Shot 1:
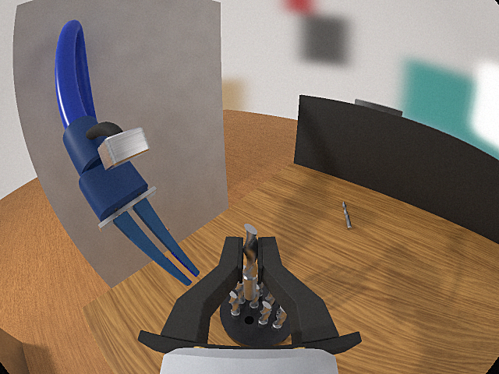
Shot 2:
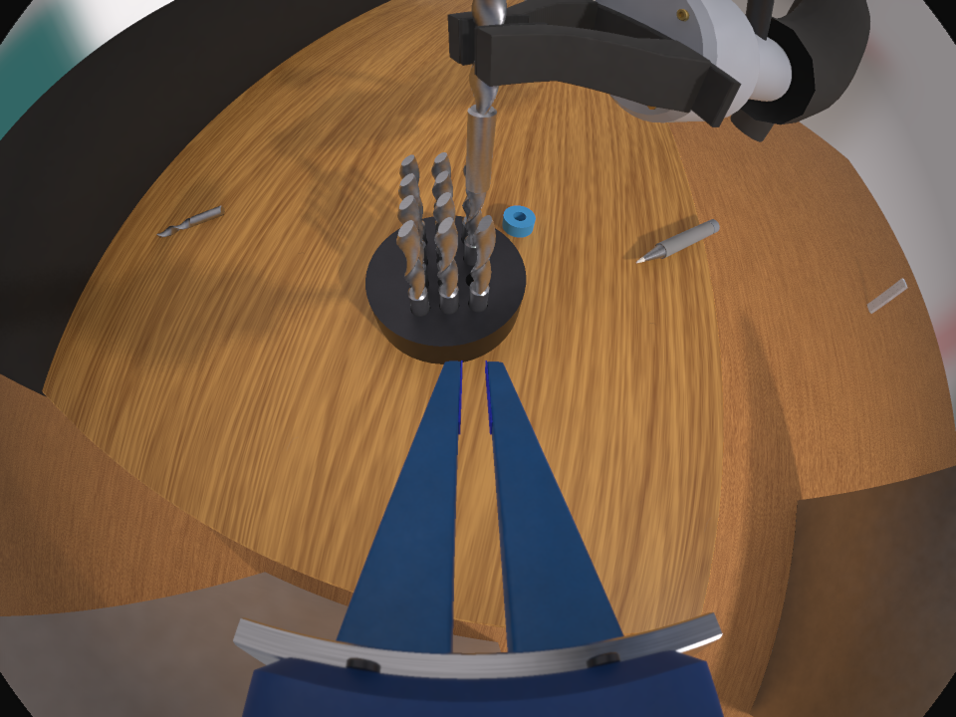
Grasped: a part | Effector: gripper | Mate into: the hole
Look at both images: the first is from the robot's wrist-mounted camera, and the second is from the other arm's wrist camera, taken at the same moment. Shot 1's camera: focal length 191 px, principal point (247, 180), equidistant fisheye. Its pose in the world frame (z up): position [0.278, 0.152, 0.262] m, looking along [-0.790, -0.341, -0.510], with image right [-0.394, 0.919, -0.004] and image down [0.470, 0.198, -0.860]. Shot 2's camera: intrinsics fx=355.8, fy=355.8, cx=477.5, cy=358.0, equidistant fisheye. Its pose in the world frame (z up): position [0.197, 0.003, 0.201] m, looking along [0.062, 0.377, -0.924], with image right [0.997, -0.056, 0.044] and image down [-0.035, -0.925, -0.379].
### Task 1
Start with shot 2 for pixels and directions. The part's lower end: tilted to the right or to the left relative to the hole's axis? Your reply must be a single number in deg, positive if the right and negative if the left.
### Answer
0
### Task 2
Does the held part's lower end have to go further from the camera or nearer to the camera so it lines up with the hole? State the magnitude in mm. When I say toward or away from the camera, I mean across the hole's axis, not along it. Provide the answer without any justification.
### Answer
further, 0.5 mm
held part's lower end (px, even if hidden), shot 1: (249, 295)
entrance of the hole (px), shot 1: (249, 320)
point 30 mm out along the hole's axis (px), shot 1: (249, 312)
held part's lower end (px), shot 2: (477, 187)
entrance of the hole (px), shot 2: (475, 280)
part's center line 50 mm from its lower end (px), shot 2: (484, 83)
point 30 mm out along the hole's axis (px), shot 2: (477, 247)
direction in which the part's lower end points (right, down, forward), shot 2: [-0.04, 0.38, 0.92]
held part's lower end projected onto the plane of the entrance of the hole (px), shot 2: (472, 280)
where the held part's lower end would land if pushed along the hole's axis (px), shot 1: (249, 319)
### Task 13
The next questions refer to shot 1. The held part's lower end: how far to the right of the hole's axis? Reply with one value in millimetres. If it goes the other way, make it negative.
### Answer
+0.3
